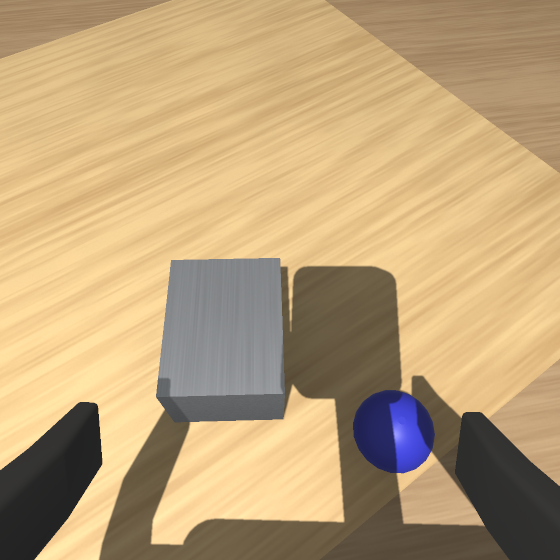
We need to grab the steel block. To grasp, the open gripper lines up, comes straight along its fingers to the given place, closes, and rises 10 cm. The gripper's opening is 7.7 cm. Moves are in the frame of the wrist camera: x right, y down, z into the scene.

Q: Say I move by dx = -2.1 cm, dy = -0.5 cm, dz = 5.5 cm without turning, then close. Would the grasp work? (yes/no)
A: yes

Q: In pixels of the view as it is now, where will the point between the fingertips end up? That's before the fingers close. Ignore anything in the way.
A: (217, 367)

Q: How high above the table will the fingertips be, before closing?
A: 3.2 cm
